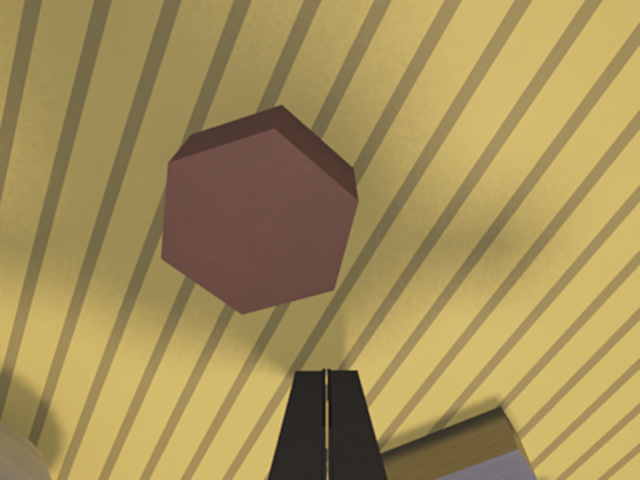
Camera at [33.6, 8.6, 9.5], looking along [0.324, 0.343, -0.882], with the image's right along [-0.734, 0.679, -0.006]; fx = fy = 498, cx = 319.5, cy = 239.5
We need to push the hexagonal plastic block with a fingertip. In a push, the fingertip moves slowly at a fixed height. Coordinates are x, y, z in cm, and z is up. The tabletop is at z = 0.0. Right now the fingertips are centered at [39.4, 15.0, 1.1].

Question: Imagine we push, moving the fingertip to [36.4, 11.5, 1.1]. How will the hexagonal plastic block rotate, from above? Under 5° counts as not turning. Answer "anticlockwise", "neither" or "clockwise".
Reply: anticlockwise

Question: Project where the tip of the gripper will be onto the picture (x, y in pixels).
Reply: [319, 215]
